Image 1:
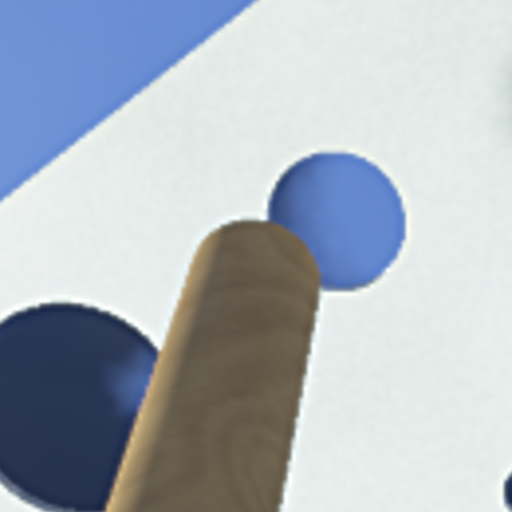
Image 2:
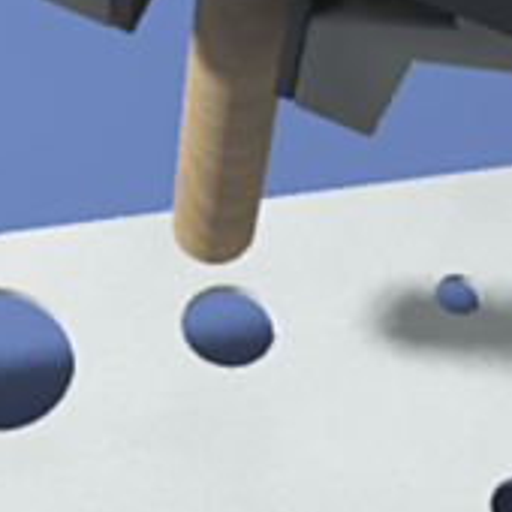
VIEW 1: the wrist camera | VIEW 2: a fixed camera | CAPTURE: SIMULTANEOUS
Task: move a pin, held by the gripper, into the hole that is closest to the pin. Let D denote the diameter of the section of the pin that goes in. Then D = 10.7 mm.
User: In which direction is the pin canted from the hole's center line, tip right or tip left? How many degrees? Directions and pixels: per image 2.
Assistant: 0°

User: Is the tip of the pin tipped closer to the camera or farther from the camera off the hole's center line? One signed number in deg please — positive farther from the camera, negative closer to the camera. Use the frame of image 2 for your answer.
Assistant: +8

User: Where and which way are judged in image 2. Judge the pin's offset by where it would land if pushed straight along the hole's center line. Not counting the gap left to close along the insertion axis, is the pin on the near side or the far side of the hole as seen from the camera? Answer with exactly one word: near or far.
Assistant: far

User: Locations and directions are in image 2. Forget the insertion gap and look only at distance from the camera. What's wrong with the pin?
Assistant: Too far from the camera.
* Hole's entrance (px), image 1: (336, 222)
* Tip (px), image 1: (255, 282)
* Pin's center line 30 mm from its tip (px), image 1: (209, 457)
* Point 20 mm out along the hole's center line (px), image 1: (309, 279)
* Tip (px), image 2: (214, 226)
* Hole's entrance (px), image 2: (228, 325)
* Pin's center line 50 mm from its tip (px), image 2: (239, 41)
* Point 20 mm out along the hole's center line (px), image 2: (242, 248)
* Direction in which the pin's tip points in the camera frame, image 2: [0.01, 0.47, 0.88]
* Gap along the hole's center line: 2.20 cm
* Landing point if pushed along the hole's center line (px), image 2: (201, 312)
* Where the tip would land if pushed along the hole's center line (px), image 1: (290, 220)

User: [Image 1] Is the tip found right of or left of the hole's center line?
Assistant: Left

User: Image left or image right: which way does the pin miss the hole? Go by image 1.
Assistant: Image left

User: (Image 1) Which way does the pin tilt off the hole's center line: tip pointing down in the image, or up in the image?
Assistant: Up

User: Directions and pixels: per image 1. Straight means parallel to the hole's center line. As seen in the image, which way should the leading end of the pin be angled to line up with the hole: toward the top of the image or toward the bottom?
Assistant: bottom
